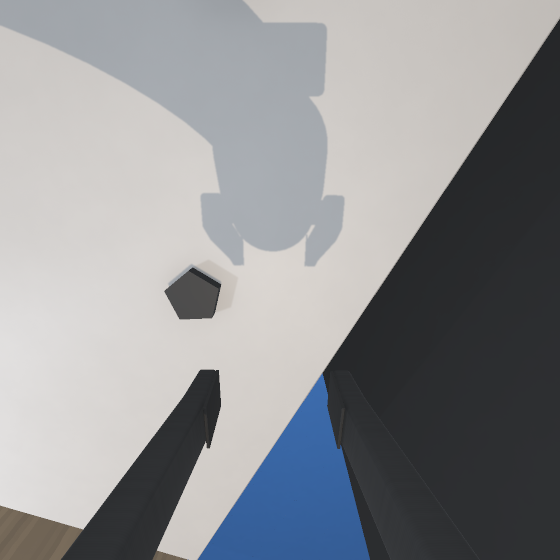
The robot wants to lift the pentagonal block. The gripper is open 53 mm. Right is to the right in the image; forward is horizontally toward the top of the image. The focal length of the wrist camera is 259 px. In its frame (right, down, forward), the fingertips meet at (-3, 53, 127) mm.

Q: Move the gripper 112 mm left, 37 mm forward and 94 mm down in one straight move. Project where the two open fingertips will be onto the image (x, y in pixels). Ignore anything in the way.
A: (98, 265) and (166, 266)

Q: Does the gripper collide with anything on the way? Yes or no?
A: No
